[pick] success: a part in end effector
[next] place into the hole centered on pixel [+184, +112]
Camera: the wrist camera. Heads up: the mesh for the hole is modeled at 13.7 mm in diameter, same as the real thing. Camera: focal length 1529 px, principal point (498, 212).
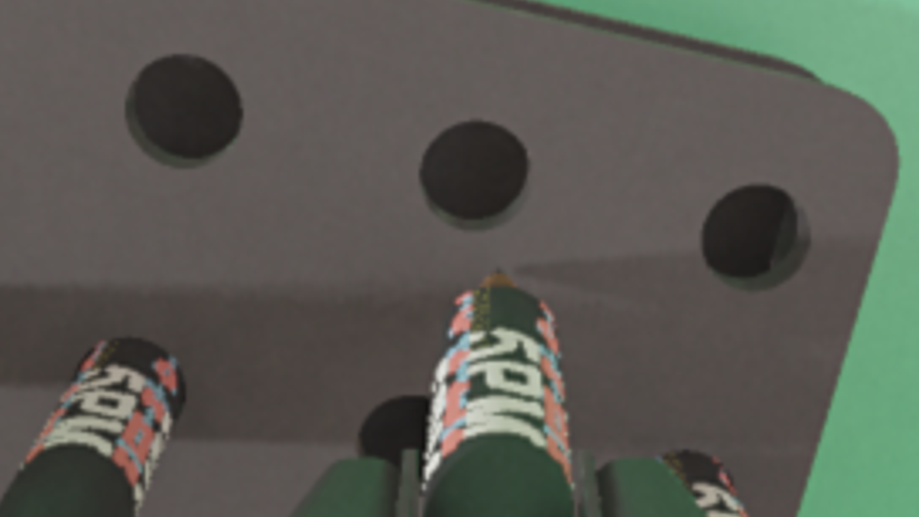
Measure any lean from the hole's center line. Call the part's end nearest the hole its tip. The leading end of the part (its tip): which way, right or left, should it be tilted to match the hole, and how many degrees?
Left, 4°

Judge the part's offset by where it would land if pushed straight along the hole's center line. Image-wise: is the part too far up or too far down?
Too far down

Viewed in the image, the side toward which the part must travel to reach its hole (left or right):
Left

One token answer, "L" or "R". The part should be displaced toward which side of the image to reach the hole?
L

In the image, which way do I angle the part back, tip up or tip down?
Tip down
